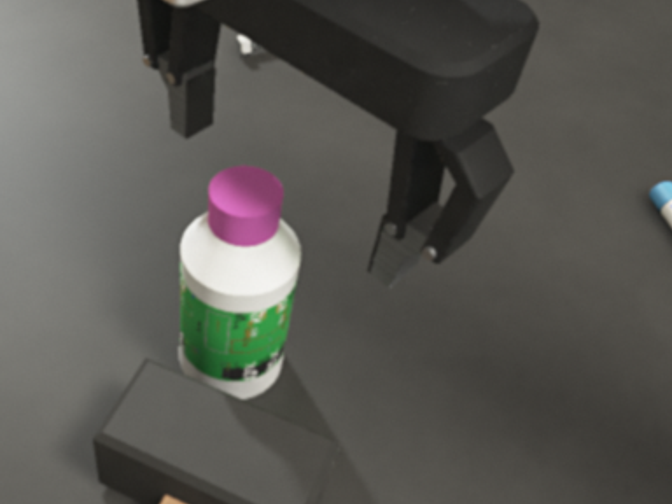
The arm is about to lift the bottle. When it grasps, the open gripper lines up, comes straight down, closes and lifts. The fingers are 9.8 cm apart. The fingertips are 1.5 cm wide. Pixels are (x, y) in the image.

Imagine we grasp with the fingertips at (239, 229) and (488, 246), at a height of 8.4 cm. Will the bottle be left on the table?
Yes.
